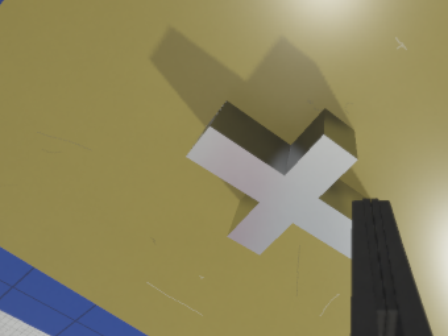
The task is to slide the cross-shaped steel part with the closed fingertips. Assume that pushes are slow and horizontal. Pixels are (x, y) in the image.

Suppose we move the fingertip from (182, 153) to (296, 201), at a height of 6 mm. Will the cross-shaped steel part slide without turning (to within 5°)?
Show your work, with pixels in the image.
In the image, it goes mostly right.
The center of mass is at (291, 182). Projected to the push's height, it's at (293, 175).
The push's line passes below the center of mass.
Pushing right, below the center of mass, turns it counterclockwise.
Answer: No.
